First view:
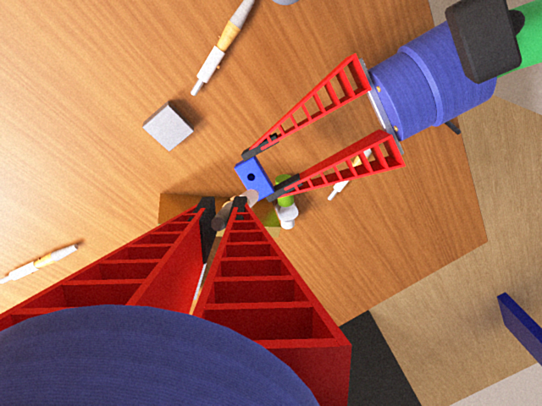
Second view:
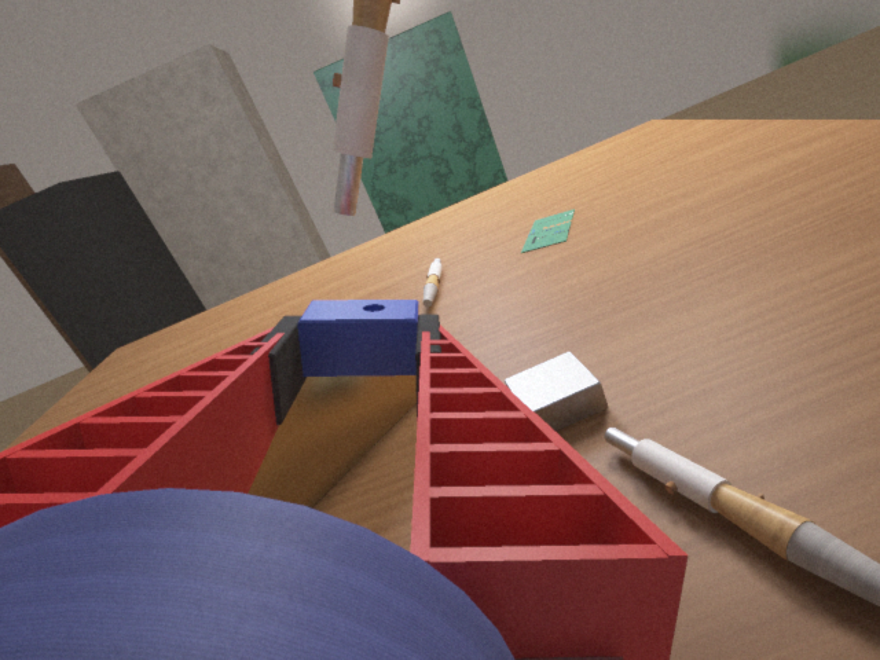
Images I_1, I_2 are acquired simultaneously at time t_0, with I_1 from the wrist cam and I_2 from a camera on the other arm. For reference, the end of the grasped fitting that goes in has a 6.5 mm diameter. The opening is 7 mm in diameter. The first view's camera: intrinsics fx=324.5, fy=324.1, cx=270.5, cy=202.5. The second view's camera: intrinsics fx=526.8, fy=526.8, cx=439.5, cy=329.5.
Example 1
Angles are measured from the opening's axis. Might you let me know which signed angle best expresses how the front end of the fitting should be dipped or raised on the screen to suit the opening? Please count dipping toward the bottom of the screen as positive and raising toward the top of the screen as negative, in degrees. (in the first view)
-8°

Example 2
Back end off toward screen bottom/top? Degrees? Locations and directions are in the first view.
Toward screen top, 8°

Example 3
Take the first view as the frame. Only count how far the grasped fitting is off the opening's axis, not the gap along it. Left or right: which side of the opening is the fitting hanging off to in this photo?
right

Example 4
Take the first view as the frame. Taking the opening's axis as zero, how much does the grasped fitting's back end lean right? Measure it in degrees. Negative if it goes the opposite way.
-8

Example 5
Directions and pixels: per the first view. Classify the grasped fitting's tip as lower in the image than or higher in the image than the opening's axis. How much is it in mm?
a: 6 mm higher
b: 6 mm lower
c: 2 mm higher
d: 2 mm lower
b

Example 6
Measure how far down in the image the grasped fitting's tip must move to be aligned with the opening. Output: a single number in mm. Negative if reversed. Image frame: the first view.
-6
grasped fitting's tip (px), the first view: (255, 193)
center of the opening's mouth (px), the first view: (251, 177)
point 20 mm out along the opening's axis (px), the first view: (250, 182)
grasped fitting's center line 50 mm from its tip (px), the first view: (241, 204)
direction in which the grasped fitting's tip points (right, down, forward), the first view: [0.13, -0.17, 0.98]
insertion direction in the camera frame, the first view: [-0.02, -0.31, 0.95]
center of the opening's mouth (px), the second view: (373, 307)
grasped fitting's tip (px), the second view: (344, 213)
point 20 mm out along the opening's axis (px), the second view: (370, 245)
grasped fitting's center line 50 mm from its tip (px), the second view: (369, 24)
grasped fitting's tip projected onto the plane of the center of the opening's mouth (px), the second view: (351, 308)
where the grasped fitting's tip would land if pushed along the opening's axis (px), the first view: (256, 183)
